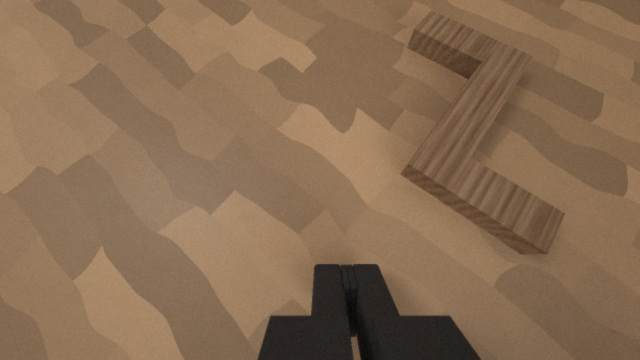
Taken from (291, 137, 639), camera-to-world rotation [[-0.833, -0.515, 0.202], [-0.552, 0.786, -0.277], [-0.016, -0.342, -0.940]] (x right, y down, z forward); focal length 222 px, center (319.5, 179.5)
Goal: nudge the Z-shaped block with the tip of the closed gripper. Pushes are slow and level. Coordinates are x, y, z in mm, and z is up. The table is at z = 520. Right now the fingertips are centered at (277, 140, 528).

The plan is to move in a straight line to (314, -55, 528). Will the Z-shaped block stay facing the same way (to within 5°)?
No

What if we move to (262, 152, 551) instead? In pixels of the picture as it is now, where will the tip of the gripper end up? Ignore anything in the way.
(373, 353)

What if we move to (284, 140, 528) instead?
(332, 276)

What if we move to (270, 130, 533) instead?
(371, 275)

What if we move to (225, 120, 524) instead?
(468, 312)
